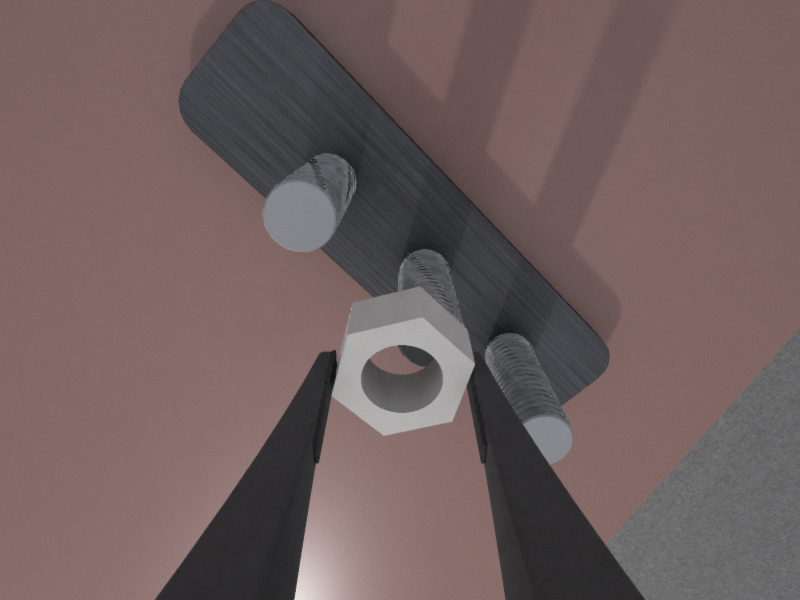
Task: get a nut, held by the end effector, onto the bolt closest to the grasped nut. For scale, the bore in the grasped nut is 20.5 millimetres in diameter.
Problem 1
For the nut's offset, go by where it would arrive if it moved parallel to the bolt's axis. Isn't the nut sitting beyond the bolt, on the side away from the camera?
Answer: No
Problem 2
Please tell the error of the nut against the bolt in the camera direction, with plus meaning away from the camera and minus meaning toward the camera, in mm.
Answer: -0.7 mm
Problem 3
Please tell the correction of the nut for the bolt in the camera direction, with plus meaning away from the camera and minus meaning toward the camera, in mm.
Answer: +0.7 mm
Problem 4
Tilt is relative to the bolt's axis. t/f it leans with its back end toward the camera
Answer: false
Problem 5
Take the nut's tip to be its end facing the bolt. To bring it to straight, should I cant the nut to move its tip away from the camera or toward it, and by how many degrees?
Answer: Tip away from the camera, 5°
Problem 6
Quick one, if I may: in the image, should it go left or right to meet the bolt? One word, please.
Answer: right
